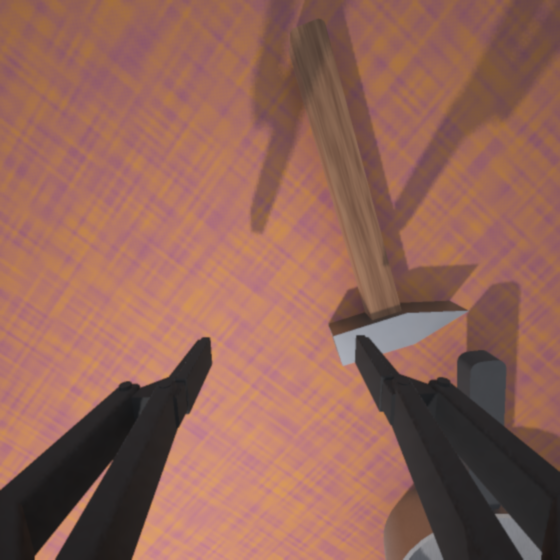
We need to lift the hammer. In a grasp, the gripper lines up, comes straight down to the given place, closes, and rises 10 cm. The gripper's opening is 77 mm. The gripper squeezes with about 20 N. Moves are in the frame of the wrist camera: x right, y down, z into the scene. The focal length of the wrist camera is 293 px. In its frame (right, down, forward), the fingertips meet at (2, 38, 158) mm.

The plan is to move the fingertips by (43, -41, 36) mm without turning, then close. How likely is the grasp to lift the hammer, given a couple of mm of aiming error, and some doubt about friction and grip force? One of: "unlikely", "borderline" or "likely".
likely

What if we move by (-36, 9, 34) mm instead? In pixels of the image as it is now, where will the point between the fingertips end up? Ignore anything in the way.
(226, 351)

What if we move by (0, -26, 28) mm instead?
(282, 297)

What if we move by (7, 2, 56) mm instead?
(292, 334)

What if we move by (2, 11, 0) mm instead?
(287, 370)
